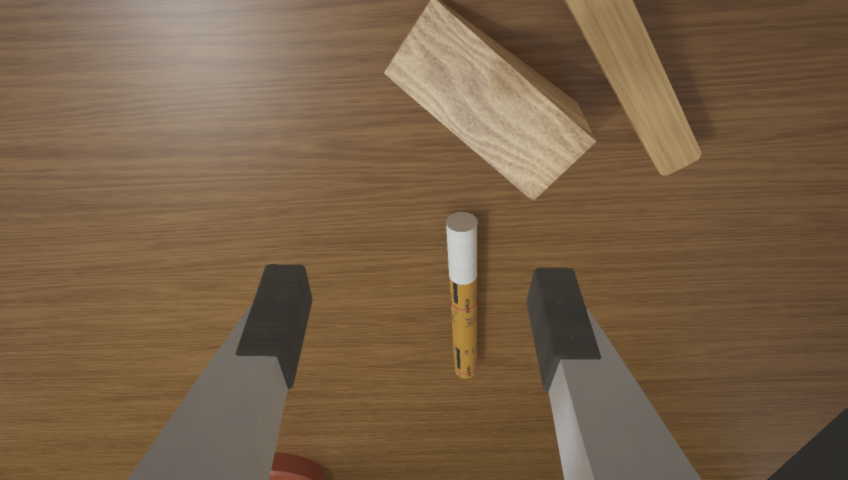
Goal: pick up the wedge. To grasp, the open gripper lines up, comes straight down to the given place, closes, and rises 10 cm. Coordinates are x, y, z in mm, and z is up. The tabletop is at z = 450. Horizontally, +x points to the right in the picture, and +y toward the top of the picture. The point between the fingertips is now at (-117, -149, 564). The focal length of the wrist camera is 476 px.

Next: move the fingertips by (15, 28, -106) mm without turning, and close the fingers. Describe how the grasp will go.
It slips out of the fingers as they lift.

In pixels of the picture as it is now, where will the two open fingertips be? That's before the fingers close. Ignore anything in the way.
(385, 25) and (534, 28)

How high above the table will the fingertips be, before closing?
8 mm
